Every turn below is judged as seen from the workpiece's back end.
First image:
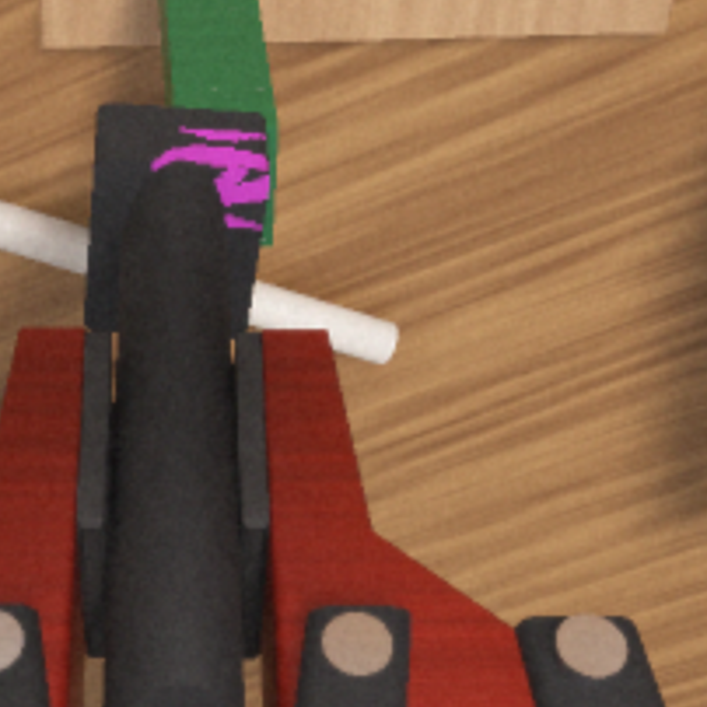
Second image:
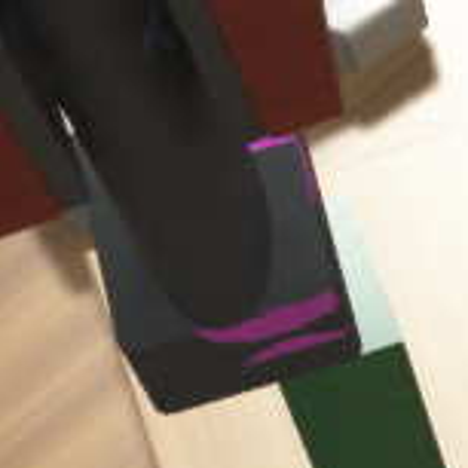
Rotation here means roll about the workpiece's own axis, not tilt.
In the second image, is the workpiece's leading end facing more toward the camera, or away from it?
Away
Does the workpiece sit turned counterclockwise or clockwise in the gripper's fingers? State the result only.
Clockwise
